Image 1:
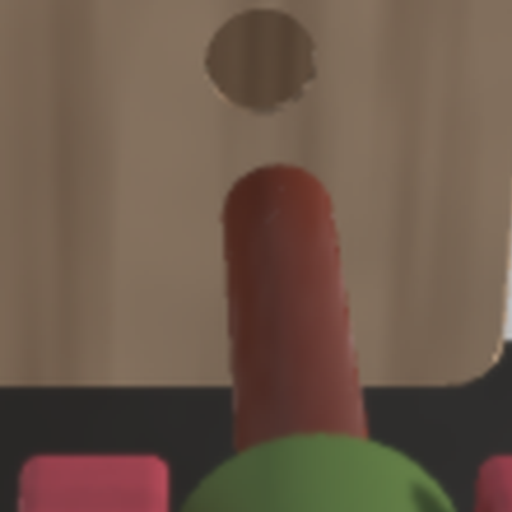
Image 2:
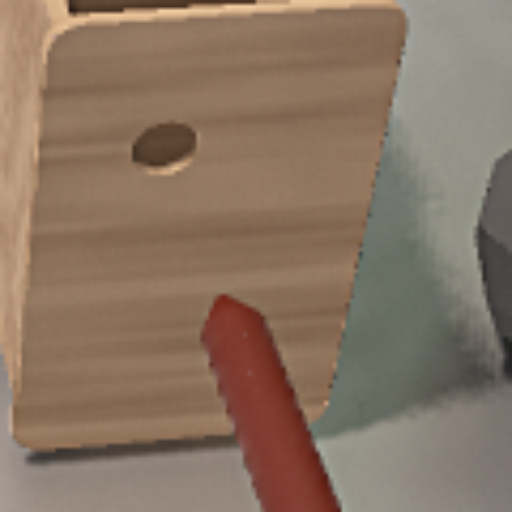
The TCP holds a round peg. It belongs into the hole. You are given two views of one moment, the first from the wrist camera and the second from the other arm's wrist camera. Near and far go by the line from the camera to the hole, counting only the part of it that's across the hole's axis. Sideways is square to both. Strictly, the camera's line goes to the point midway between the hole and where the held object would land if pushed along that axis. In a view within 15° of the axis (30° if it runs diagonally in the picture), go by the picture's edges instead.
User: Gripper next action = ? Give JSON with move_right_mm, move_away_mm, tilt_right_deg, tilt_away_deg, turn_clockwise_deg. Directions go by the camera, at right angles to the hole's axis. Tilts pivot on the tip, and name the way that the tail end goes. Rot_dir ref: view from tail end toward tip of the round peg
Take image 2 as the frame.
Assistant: {"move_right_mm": 0.0, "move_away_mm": 0.0, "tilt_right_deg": 0, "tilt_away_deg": 0, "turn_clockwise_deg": 0}
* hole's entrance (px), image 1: (260, 62)
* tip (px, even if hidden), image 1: (274, 189)
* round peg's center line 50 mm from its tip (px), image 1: (307, 492)
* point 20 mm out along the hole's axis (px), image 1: (269, 145)
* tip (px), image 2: (222, 300)
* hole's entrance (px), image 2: (165, 148)
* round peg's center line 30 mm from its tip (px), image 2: (293, 488)
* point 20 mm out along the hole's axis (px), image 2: (202, 248)
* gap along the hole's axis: 29.6 mm
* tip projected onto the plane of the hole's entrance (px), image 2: (165, 148)
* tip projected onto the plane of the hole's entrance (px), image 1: (260, 62)
